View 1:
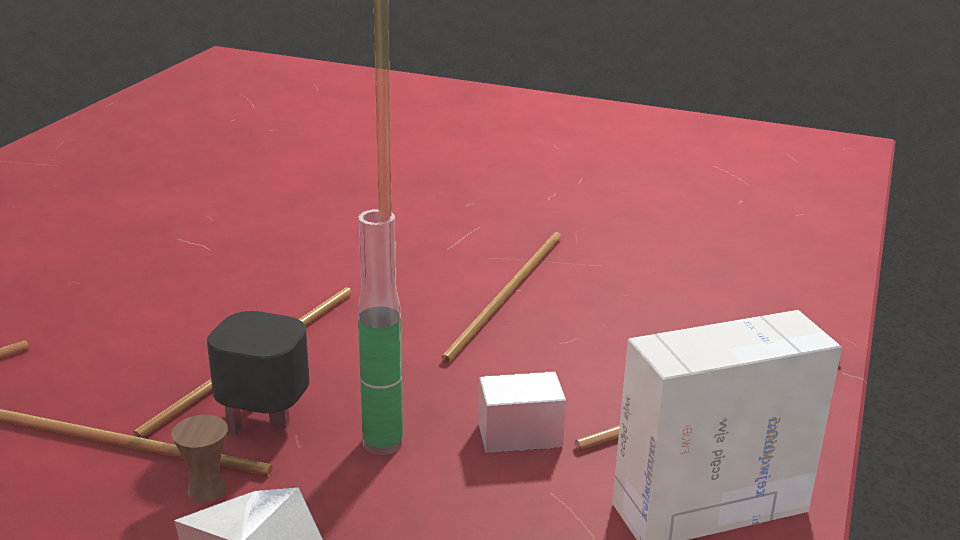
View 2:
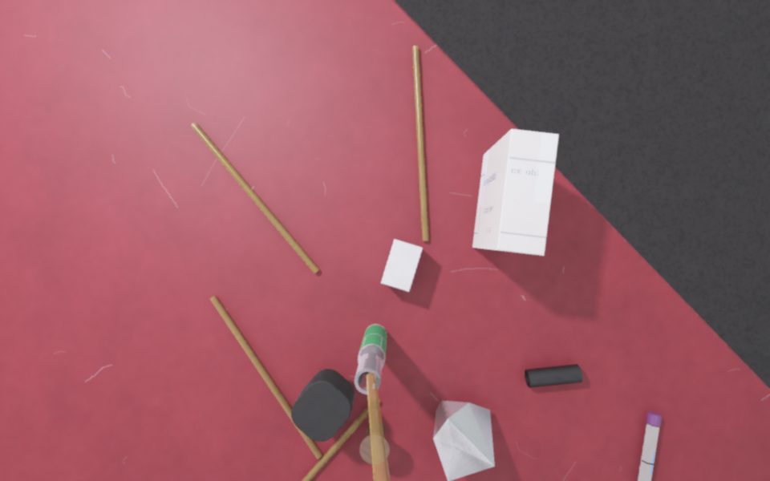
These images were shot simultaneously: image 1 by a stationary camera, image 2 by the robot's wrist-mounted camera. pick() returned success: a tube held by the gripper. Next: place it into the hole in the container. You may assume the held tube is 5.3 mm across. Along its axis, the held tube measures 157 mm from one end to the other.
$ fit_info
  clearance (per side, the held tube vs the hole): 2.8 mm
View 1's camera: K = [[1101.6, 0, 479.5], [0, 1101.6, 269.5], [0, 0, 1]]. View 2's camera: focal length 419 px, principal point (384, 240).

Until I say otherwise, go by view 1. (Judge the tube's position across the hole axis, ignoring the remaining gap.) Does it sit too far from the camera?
No.
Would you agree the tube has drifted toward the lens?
Yes
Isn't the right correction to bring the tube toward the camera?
No
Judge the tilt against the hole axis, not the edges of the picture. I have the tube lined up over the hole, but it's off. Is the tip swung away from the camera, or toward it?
Away from the camera.
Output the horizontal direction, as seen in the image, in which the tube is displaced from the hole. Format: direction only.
right
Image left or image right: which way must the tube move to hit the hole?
Image left
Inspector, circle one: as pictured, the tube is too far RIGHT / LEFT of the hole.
Right
